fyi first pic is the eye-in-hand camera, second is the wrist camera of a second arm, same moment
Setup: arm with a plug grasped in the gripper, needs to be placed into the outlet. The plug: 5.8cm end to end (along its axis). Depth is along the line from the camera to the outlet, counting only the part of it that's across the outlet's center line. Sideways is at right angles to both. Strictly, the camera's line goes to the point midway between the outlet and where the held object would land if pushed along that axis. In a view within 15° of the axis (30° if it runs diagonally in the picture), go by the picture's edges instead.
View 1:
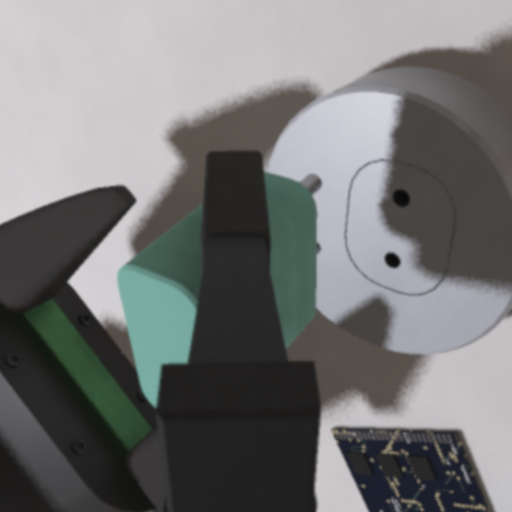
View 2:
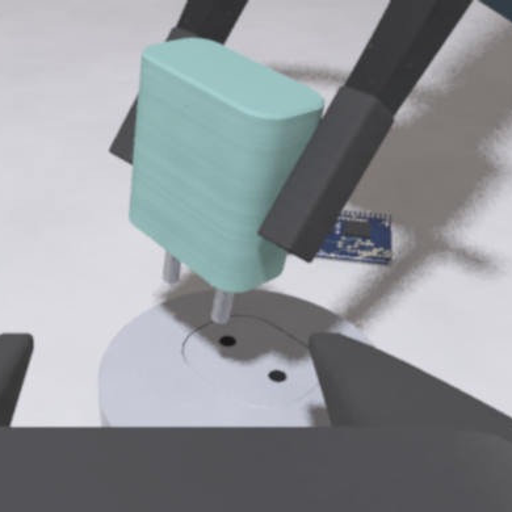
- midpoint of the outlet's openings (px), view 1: (396,230)
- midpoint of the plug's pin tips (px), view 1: (314,214)
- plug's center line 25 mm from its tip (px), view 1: (260,267)
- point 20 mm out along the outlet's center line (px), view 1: (358,262)
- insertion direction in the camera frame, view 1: [0.62, -0.46, 0.64]
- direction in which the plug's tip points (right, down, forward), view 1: [0.56, -0.55, 0.62]
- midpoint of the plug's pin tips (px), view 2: (194,299)
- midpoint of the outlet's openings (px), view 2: (251,358)
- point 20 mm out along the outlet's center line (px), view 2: (257,298)
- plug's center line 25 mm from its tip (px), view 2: (208,213)
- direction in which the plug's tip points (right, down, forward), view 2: [-0.11, 0.77, 0.63]
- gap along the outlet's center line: 20.7 mm
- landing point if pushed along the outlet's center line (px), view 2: (193,360)
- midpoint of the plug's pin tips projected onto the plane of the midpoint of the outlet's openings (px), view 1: (357,184)

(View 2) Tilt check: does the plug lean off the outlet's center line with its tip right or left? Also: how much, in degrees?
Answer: 6° left

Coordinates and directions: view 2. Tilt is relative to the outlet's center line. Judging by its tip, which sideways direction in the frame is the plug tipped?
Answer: Left

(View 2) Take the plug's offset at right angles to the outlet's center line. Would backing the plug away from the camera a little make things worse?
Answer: No

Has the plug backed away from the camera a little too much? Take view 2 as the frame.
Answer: No

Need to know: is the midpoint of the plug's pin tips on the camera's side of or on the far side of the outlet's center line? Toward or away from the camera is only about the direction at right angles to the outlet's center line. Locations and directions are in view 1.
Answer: far side

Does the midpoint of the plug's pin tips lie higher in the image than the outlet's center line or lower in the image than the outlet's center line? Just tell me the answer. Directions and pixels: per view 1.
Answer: higher

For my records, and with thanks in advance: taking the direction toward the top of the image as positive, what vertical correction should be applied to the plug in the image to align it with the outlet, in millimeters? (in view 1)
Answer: -16.0 mm
